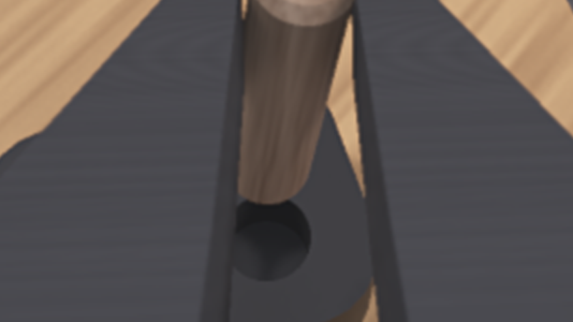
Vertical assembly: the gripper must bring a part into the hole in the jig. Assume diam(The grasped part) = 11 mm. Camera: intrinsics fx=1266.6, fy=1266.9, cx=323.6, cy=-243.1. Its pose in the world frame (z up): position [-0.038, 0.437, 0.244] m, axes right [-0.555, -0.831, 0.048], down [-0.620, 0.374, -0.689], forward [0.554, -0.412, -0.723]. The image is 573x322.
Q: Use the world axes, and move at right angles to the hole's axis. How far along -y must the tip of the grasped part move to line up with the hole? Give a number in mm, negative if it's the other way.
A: +0.7

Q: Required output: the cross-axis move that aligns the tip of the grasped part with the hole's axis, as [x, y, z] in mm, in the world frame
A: [0.1, -0.7, 0.0]

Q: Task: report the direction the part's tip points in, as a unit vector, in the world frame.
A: [0.04, 0.07, -1.00]

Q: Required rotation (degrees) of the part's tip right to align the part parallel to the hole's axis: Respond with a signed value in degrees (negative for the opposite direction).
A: +5

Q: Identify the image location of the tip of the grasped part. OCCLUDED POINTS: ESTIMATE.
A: (265, 166)

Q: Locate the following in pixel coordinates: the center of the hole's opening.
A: (267, 236)

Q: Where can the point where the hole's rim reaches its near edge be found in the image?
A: (265, 281)

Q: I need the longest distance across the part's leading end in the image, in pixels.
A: 64 px

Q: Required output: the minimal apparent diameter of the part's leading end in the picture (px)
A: 60 px

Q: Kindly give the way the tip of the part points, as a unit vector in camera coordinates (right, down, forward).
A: [-0.13, 0.69, 0.71]

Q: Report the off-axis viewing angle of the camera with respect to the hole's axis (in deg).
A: 23°

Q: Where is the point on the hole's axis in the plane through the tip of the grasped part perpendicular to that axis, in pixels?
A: (269, 163)
